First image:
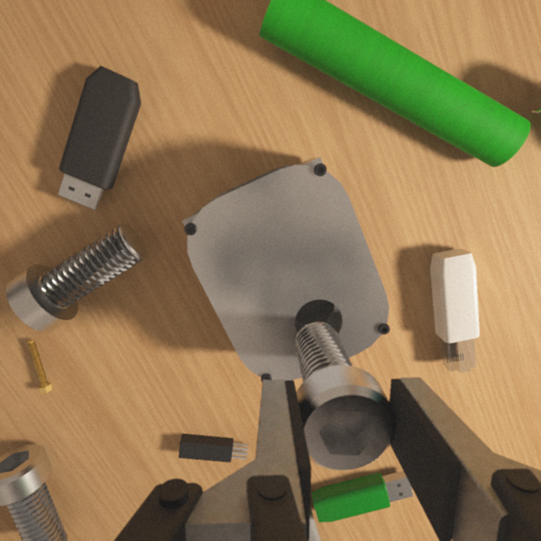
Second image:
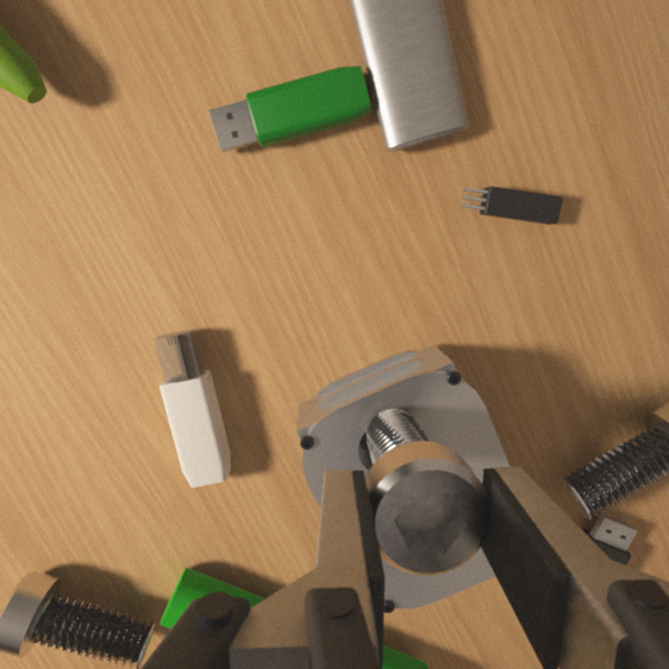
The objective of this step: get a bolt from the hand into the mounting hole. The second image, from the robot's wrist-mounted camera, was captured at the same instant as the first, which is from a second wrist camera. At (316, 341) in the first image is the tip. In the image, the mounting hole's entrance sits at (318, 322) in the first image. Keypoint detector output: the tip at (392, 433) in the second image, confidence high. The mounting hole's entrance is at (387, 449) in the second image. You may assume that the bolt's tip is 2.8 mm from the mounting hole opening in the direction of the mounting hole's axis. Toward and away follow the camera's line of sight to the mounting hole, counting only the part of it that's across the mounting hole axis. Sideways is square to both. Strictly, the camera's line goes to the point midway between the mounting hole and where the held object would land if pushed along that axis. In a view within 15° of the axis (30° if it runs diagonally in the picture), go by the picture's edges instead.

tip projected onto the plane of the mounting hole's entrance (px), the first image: (315, 337)
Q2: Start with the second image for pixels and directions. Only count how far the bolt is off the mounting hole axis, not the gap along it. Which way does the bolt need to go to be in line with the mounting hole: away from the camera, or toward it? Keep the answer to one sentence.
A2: It needs to go away from the camera.
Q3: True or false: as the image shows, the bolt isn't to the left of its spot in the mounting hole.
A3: True
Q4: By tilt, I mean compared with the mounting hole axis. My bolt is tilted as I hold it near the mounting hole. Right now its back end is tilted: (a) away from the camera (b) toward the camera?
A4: b
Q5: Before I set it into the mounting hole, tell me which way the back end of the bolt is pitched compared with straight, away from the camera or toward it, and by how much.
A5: Toward the camera by 2.1°
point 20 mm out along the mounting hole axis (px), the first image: (328, 346)
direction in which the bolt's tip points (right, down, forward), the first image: [-0.05, -0.29, 0.96]
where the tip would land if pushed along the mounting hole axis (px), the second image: (391, 429)
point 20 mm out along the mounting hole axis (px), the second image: (398, 481)
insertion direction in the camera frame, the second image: [-0.04, -0.19, 0.98]
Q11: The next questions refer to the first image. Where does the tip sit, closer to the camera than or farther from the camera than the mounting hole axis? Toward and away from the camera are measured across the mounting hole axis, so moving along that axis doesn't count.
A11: farther
